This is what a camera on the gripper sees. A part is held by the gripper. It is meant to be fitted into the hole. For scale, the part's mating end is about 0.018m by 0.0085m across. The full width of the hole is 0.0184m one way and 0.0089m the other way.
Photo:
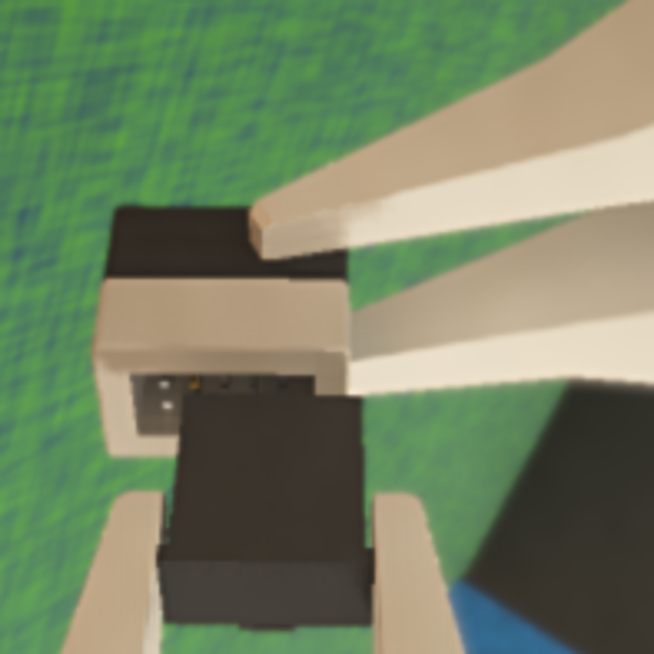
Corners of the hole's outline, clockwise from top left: (129, 373), (314, 374), (313, 437), (137, 436)
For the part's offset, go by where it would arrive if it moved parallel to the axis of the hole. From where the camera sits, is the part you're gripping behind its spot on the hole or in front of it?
Behind
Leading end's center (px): (273, 423)
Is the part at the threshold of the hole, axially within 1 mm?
Yes
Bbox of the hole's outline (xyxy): [129, 373, 314, 437]
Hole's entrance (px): (223, 406)
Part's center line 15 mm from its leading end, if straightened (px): (271, 534)
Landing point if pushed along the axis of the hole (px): (274, 420)
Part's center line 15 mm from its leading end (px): (269, 529)
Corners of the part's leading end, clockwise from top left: (183, 390), (363, 393), (360, 454), (188, 452)
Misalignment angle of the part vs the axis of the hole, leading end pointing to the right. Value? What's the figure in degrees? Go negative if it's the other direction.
1
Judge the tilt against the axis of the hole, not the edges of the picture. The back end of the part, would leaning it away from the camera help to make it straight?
Yes
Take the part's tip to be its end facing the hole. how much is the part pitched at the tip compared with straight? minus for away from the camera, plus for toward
-3°
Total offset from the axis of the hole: 5.4 mm
